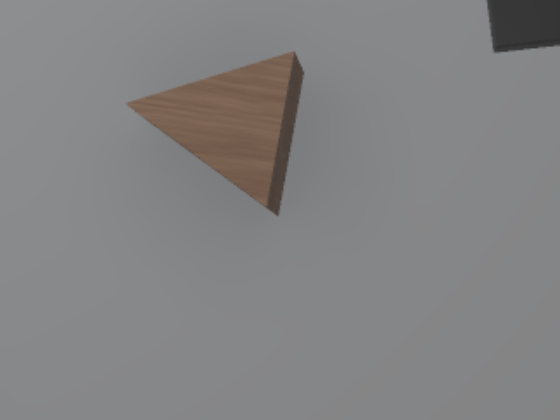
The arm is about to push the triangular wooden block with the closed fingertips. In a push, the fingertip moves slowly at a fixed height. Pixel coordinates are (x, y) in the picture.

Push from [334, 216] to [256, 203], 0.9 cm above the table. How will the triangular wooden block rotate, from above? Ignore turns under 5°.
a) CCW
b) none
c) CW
c
